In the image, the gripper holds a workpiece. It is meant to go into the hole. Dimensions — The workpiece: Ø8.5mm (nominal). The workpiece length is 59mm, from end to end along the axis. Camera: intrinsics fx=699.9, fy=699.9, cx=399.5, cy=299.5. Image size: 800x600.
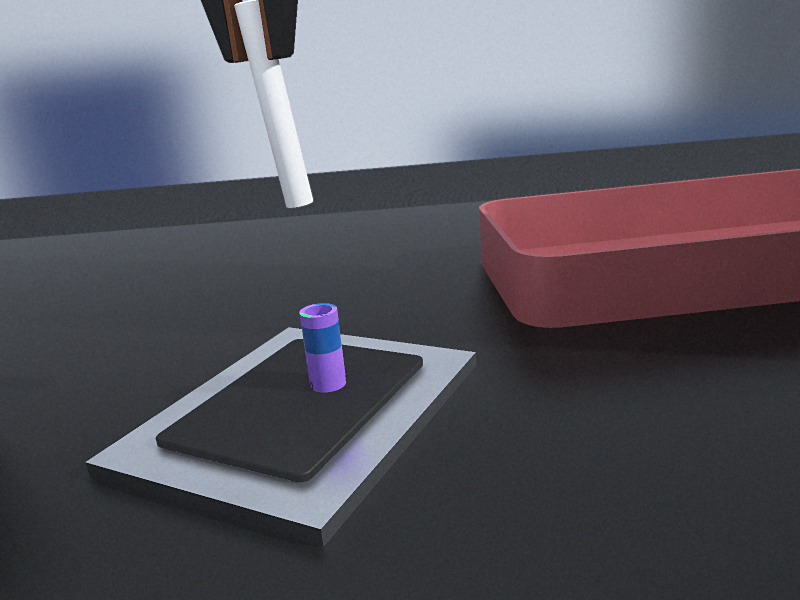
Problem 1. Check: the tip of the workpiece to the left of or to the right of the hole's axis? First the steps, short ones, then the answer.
Tip at [299, 203], hole at [318, 310]
Gap along the axis ≈ 35.7 mm
Pushed straight in, it lands at [314, 310]
Its miss has a component of 3.7 px left
Scale that way ≈ 3.07 px/mm
Offset = 3.7 / 3.07 = 1.2 mm
Final answer: Left

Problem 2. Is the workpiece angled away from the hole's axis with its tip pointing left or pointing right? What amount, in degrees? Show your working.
Tip at [299, 203]
50 mm back along its center line: [257, 34]
If it were straight, that would be at [276, 31]
The difference has a component of 19.2 px left
At about 3.55 px/mm, that's 19.2 / 3.55 = 5.4 mm
Its back end leans asin(5.4 / 50) = 6° that way, so its tip points right
Final answer: 6 degrees right

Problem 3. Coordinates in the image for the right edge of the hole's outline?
[332, 308]

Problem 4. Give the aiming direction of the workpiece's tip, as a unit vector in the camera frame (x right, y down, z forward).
[0.19, 0.92, 0.35]
